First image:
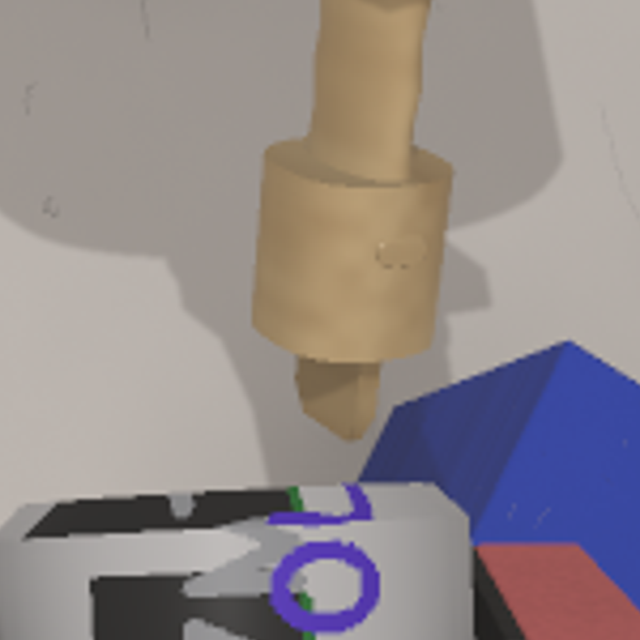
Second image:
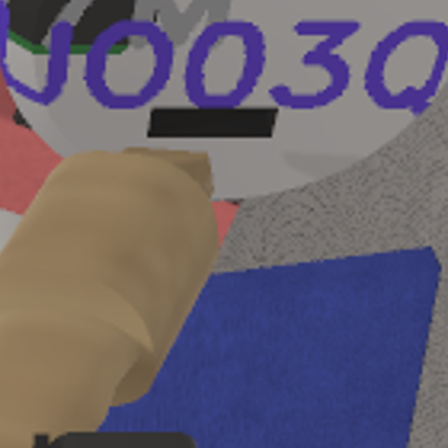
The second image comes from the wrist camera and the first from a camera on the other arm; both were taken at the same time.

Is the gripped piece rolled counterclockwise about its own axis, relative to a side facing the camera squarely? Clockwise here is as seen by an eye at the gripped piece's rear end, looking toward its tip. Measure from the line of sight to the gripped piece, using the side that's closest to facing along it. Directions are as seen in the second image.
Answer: yes

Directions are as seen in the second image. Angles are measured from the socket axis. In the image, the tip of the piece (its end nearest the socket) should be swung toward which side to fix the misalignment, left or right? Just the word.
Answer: left

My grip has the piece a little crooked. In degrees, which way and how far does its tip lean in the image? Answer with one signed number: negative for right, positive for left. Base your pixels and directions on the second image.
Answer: -26°

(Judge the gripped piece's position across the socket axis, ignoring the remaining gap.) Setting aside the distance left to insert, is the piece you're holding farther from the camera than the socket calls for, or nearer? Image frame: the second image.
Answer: Nearer

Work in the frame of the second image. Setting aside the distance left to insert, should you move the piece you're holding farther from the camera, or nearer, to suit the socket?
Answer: Farther

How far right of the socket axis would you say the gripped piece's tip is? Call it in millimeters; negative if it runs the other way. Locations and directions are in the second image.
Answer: -3

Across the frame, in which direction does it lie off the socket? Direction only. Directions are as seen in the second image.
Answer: left

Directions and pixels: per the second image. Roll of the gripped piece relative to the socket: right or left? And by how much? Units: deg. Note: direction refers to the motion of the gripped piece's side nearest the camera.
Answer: left, 16°

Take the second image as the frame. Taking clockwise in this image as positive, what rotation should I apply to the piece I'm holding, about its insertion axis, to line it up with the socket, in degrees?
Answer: +16°
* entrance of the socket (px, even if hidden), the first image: (329, 490)
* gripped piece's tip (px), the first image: (331, 425)
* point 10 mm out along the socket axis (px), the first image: (322, 347)
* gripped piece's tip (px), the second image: (169, 156)
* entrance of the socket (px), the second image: (212, 121)
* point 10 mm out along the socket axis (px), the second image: (230, 222)
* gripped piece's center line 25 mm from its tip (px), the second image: (21, 412)
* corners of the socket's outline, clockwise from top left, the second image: (151, 106), (279, 106), (271, 137), (146, 137)
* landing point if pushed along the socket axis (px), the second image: (162, 114)
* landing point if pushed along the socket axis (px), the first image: (334, 488)

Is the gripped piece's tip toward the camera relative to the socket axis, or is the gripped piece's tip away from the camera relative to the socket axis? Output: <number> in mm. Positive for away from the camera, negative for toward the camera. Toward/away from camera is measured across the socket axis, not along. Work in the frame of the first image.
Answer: -4

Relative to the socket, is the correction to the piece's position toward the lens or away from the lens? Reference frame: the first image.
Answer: Away from the lens

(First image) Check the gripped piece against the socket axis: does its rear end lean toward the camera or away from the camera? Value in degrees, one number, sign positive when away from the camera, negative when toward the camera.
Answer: -26

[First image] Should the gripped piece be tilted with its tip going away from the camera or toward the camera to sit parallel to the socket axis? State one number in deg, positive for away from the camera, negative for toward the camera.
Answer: -26
